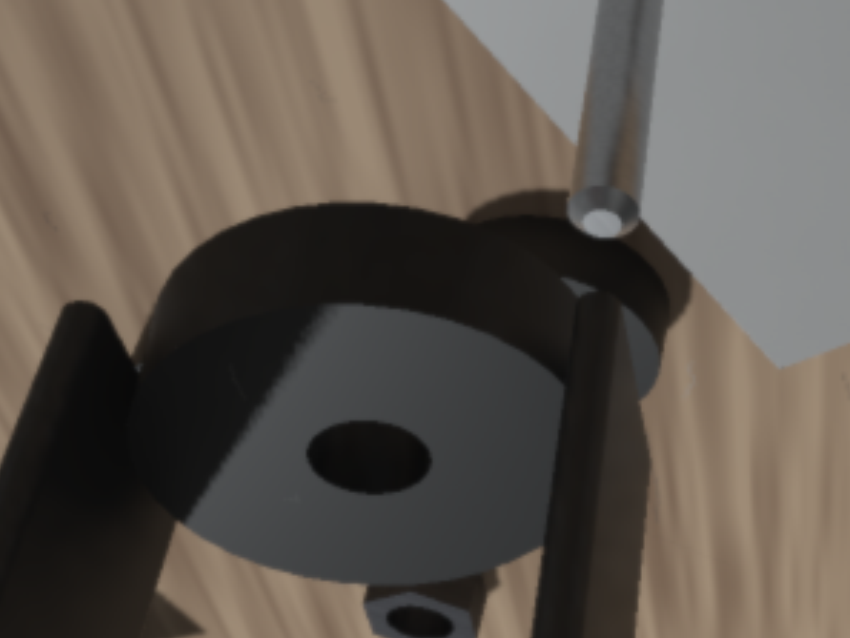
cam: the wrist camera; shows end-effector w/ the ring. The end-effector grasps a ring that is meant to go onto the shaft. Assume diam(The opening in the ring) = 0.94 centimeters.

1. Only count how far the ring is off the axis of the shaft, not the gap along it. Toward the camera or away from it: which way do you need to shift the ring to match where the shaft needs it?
Away
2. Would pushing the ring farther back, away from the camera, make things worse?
No
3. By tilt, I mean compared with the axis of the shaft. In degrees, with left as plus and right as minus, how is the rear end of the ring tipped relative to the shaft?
-4°
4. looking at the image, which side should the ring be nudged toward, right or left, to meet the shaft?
right
